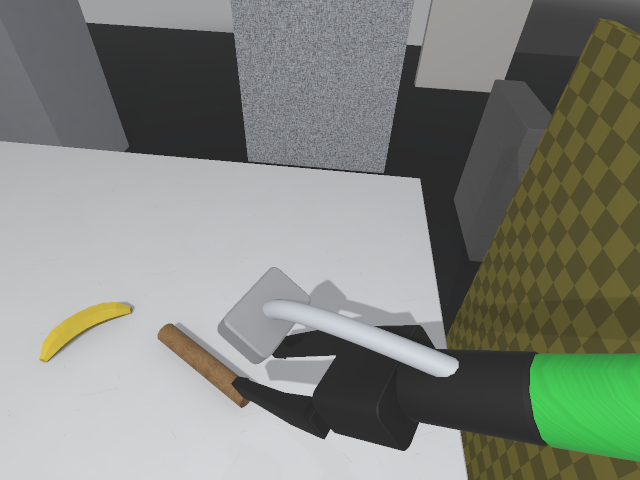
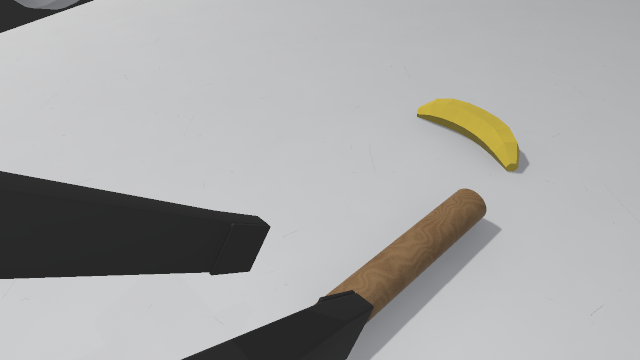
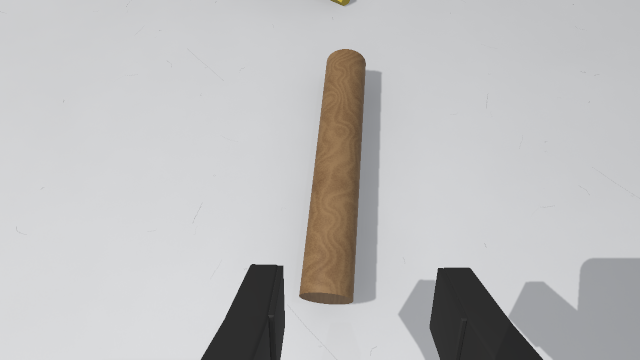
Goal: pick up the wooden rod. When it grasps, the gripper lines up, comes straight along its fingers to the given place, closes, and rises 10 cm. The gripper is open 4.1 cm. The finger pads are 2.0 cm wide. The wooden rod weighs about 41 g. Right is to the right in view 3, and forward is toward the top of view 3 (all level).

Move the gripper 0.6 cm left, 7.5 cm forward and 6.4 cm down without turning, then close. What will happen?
It's held firmly, and lifts cleanly.

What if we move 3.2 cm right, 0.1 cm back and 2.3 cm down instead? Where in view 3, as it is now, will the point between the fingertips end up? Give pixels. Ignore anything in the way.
(452, 315)

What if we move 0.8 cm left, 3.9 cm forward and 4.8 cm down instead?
(327, 227)
